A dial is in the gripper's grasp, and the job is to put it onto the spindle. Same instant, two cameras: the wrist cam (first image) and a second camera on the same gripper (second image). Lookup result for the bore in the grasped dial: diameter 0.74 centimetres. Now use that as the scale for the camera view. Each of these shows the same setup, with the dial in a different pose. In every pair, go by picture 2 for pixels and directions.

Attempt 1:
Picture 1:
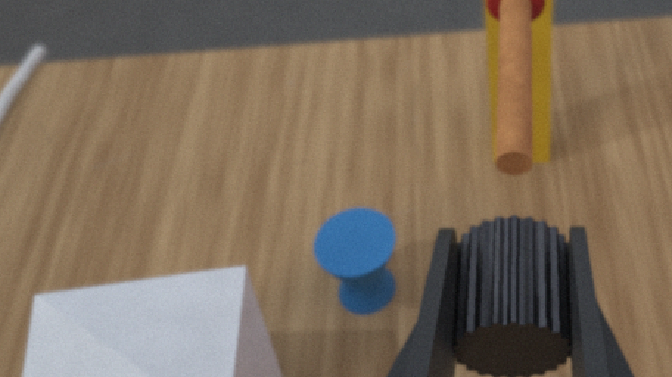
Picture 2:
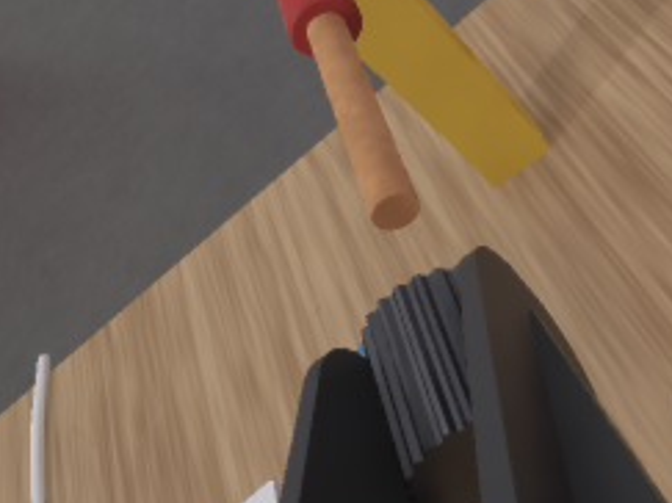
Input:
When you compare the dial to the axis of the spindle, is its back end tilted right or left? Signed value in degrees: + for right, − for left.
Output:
0
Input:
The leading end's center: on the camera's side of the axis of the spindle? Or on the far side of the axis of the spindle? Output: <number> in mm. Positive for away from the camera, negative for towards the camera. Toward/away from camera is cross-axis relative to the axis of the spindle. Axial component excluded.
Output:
0.0
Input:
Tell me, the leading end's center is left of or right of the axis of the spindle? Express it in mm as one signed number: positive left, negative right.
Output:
0.0
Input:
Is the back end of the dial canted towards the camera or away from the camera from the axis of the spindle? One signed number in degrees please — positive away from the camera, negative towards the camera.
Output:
0
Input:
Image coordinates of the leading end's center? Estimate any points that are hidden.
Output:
(436, 318)
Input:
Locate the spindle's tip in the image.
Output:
(395, 212)
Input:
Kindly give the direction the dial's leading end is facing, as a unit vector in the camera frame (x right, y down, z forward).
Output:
[-0.29, -0.57, 0.77]

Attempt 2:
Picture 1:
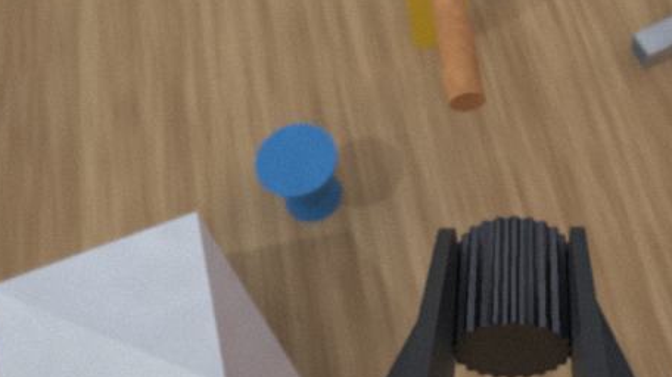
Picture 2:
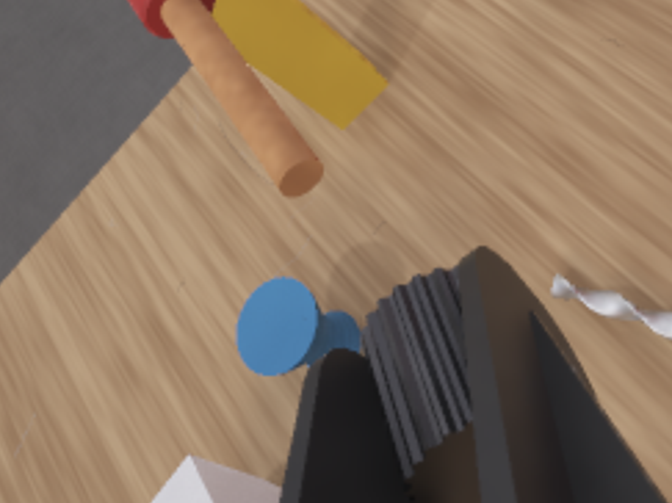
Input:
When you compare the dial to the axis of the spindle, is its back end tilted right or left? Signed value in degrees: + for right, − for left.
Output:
-14
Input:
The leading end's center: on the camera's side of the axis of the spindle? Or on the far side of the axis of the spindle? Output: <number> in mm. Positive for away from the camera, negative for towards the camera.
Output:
-0.1
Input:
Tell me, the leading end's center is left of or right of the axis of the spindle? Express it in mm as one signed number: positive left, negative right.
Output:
-3.4
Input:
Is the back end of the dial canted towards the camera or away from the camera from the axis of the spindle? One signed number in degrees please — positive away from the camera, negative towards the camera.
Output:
-10
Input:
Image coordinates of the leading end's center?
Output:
(436, 318)
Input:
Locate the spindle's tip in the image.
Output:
(302, 178)
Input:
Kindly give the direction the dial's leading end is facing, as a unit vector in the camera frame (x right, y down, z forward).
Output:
[-0.29, -0.57, 0.77]

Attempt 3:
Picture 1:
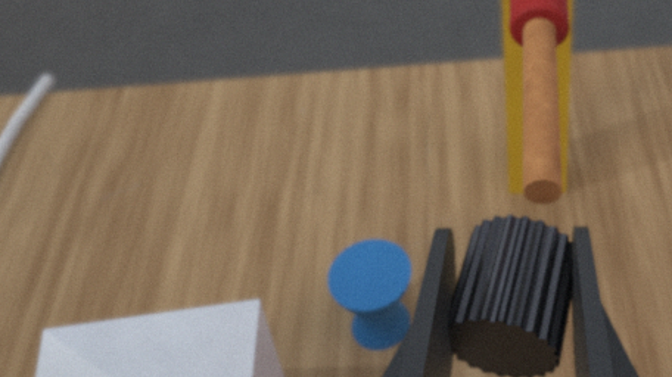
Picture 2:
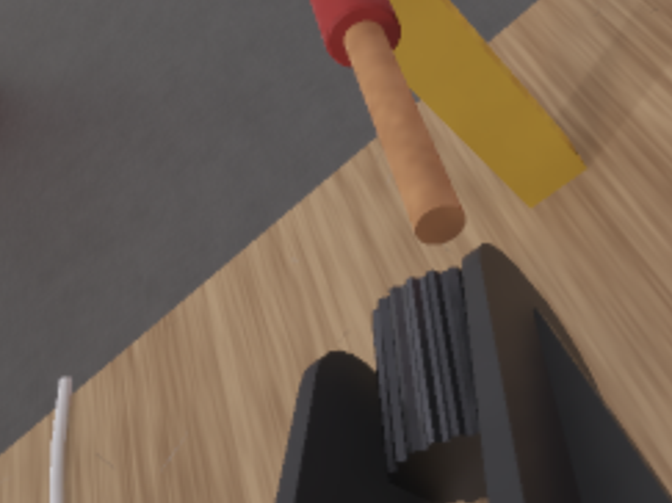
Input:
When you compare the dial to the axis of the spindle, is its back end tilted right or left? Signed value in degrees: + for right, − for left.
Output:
-10
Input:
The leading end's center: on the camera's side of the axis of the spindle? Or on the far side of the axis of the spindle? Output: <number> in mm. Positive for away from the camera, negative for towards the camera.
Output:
1.7
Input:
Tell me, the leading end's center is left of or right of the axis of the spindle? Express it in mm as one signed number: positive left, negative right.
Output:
2.9
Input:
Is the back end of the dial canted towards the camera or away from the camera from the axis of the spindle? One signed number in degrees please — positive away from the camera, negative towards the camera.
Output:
6
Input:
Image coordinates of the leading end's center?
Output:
(449, 310)
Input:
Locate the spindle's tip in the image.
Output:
(440, 225)
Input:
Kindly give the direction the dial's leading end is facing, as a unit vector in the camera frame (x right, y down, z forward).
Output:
[-0.13, -0.68, 0.72]

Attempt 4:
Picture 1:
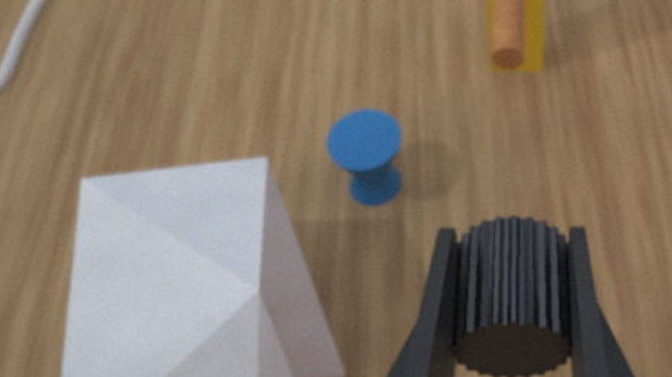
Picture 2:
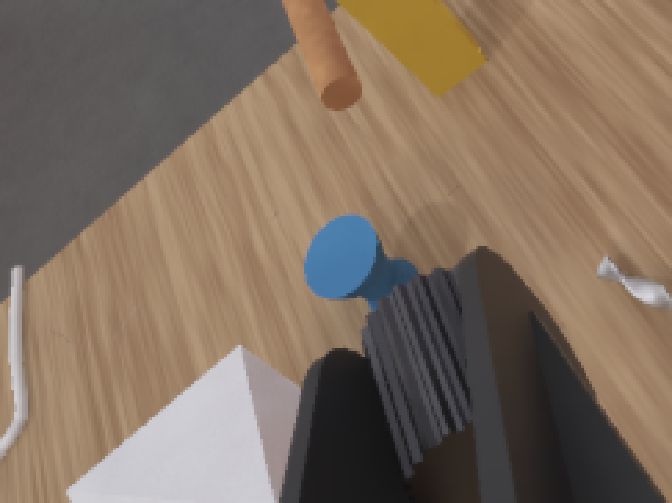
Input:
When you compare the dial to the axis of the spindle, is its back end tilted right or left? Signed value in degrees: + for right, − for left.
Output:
-2
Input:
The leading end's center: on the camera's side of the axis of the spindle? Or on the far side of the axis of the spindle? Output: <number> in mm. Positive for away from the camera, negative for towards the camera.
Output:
-4.3
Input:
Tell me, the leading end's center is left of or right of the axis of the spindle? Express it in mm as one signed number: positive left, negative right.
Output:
0.0
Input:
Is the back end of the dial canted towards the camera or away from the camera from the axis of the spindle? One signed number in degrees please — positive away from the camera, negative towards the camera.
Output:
-5
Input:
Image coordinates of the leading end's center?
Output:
(436, 318)
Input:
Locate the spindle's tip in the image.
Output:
(342, 93)
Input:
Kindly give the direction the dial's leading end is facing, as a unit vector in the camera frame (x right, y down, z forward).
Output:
[-0.29, -0.57, 0.77]

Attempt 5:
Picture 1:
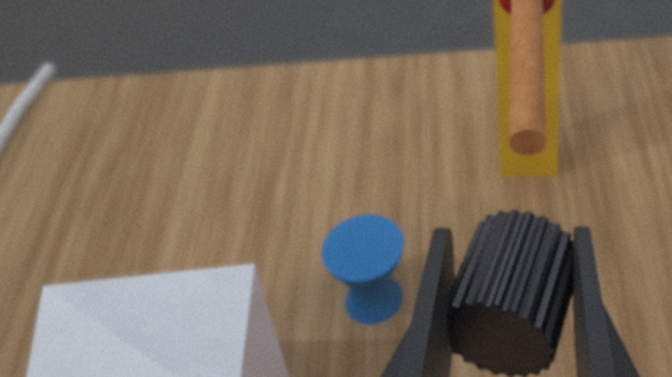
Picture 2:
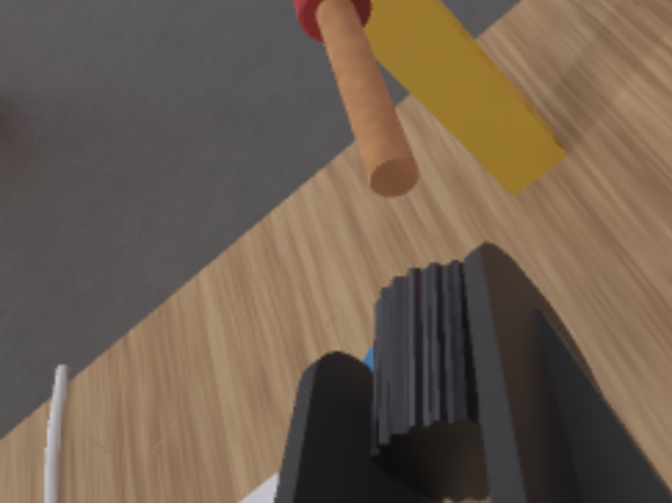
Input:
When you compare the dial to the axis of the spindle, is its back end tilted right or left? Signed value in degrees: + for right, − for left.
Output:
-15
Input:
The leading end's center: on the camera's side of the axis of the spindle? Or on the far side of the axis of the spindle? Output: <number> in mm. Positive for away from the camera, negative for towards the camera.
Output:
3.7
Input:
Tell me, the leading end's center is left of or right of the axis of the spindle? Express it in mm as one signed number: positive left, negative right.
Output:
-1.3
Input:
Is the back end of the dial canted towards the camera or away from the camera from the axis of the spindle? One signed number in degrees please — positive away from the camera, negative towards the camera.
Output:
3
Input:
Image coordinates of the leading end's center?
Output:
(453, 307)
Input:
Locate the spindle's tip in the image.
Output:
(394, 178)
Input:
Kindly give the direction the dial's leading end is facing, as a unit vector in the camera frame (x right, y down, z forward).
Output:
[-0.01, -0.64, 0.76]

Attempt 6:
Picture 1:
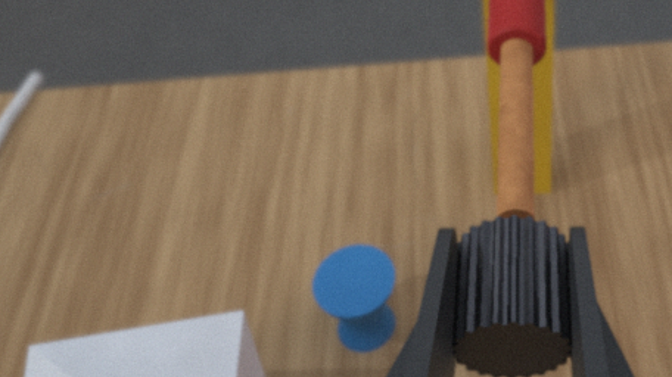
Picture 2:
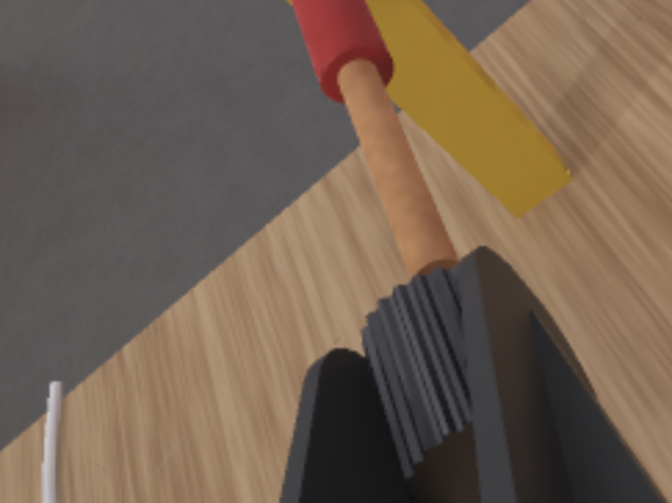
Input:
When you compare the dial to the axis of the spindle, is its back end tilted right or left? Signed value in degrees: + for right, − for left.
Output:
0
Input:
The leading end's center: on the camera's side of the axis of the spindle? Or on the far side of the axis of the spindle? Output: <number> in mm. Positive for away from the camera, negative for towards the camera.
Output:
-5.1
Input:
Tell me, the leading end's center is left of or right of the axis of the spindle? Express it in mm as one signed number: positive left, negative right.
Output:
2.1
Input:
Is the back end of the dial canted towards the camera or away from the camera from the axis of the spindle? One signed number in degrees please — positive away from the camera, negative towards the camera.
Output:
0
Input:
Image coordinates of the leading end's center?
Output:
(436, 318)
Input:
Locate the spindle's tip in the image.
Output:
(437, 277)
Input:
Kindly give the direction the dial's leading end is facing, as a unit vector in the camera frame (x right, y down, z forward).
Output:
[-0.29, -0.57, 0.77]
